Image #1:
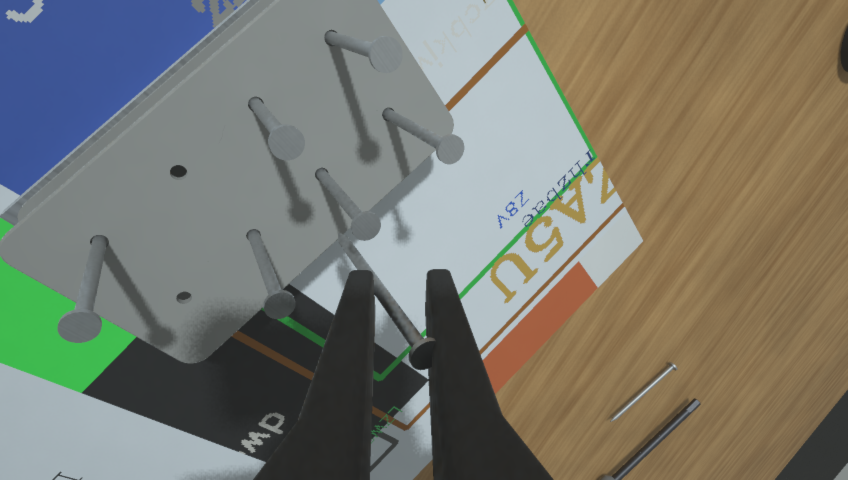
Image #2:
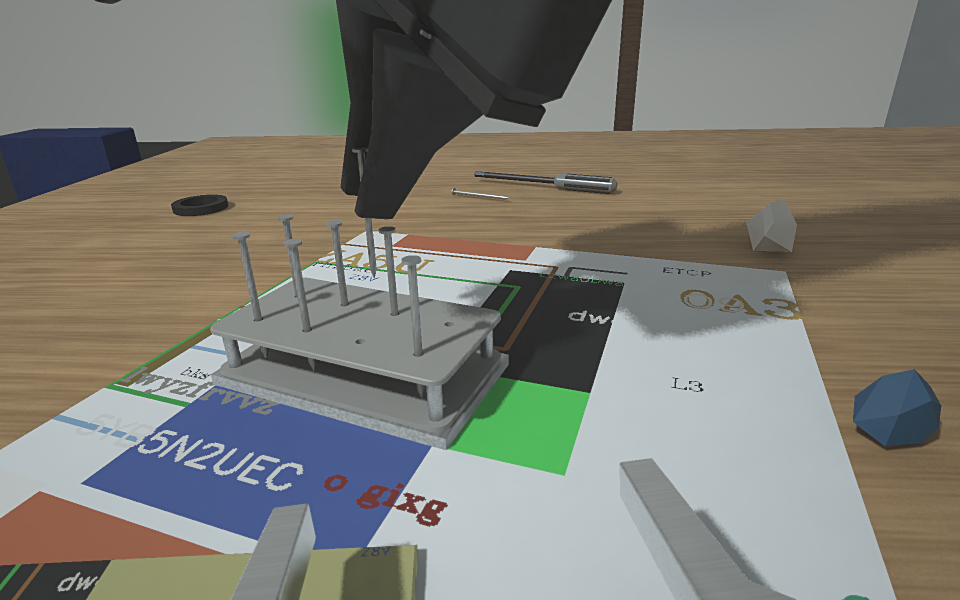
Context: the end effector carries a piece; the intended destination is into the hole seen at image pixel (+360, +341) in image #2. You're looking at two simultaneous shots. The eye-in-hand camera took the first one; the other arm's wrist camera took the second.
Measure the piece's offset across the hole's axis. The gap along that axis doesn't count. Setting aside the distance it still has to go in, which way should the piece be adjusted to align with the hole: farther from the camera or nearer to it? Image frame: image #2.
Nearer
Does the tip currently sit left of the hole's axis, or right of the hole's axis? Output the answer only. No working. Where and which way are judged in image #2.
right
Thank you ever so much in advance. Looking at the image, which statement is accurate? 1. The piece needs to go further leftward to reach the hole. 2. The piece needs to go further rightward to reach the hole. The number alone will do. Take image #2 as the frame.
1
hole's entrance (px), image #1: [178, 172]
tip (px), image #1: [338, 233]
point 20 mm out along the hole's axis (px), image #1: [182, 204]
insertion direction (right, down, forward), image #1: [-0.43, -0.41, 0.80]
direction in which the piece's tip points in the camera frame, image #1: [-0.43, -0.41, 0.80]
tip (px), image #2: [374, 278]
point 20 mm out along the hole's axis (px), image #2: [353, 289]
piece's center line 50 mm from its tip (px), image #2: [361, 154]
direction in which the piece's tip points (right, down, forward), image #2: [0.02, 0.91, 0.42]
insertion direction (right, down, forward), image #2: [0.02, 0.91, 0.42]
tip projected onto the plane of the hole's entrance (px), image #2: [376, 295]
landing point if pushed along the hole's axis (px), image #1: [330, 221]
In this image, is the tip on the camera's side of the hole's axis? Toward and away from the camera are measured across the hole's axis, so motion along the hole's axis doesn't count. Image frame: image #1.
no
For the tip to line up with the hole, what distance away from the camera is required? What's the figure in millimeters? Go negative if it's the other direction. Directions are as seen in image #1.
-27.2
